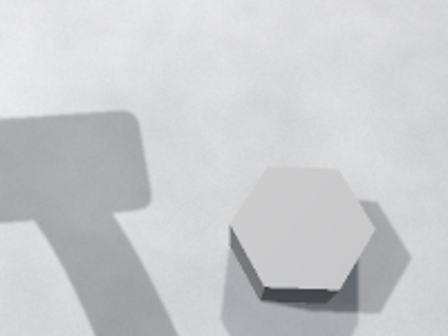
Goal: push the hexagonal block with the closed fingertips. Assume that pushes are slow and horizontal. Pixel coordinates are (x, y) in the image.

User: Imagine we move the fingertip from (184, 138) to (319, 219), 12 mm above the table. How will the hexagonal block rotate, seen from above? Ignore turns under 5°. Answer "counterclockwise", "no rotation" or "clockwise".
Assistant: clockwise
